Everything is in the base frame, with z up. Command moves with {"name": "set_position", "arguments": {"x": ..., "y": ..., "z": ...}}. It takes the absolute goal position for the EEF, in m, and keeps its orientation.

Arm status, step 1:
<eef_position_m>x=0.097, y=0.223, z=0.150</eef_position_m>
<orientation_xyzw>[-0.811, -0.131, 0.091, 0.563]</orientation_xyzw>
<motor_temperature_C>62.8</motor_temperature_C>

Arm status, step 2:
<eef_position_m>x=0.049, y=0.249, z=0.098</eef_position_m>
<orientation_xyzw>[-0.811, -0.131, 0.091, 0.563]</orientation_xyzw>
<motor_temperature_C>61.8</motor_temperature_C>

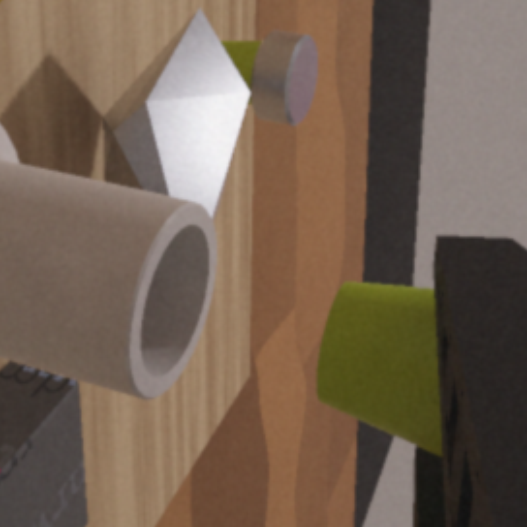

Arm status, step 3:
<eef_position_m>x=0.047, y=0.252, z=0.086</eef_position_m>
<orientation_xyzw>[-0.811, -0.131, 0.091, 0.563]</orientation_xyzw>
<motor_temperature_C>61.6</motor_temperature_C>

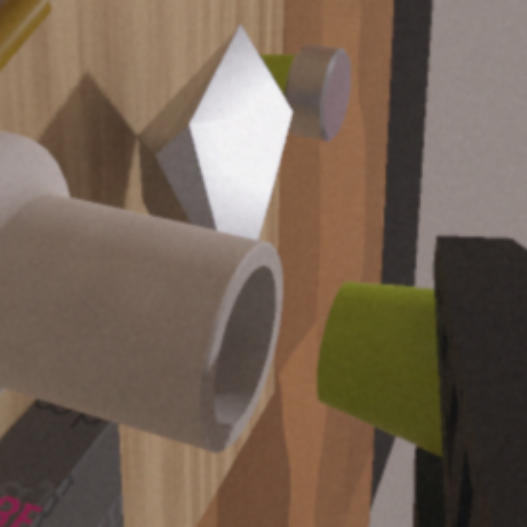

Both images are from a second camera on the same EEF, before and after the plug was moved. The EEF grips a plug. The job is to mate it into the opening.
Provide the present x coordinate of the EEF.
0.047 m

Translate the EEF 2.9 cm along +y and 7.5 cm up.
{"name": "set_position", "arguments": {"x": 0.047, "y": 0.281, "z": 0.161}}
